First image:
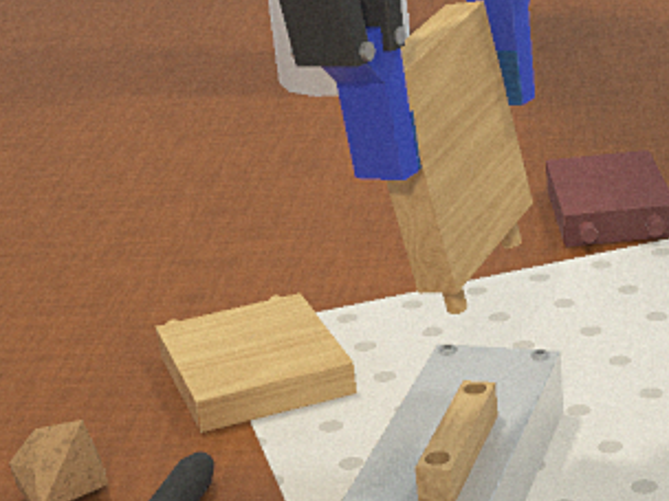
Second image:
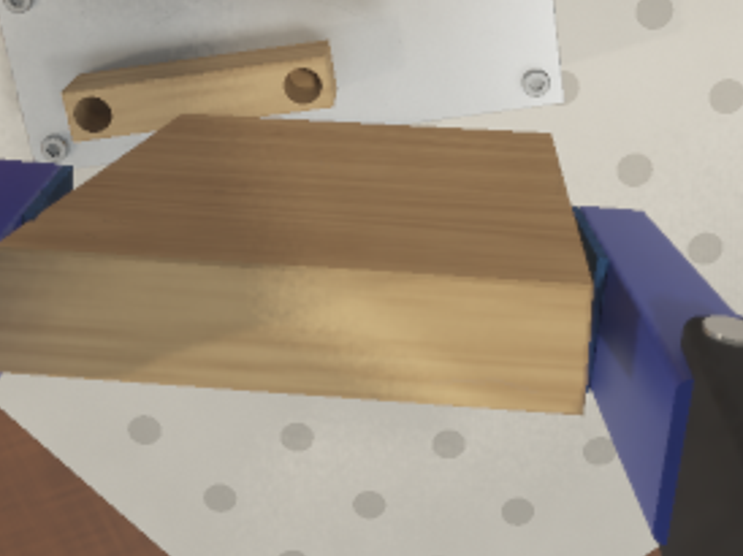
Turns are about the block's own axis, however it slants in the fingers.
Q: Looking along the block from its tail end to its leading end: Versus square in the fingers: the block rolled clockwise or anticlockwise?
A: anticlockwise
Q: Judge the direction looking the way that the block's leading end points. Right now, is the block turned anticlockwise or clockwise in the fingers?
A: anticlockwise
